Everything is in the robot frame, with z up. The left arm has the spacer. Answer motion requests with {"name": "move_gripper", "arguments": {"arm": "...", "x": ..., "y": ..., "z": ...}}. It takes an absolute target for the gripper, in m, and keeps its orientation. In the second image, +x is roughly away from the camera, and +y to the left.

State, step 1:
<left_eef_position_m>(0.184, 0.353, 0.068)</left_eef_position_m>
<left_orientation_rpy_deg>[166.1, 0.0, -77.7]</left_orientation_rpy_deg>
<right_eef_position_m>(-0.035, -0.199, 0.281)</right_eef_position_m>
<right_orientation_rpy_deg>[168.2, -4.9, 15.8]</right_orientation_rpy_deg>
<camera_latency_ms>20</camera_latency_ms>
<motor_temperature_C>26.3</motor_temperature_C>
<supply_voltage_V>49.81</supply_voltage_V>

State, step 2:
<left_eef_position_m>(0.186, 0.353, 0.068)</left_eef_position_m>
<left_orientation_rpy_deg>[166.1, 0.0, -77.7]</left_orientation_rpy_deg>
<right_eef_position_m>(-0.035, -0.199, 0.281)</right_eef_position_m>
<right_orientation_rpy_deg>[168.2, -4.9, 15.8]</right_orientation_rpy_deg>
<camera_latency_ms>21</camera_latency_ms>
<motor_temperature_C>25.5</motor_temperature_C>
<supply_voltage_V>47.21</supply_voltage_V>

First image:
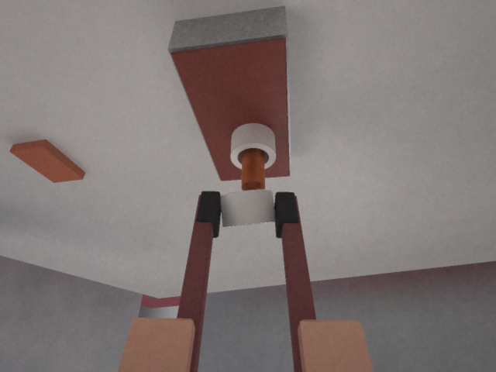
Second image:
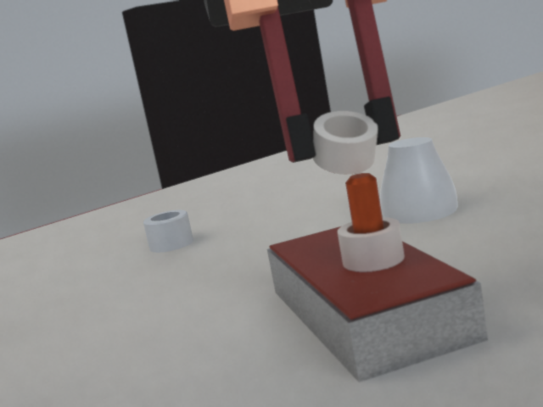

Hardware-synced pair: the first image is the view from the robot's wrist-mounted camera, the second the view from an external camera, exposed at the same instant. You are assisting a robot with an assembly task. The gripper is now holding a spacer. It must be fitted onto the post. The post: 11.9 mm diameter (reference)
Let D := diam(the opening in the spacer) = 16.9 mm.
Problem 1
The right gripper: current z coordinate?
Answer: 0.281 m

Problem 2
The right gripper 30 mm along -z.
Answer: {"name": "move_gripper", "arguments": {"arm": "right", "x": -0.035, "y": -0.199, "z": 0.251}}

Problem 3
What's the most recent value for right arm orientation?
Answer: [168.2, -4.9, 15.8]
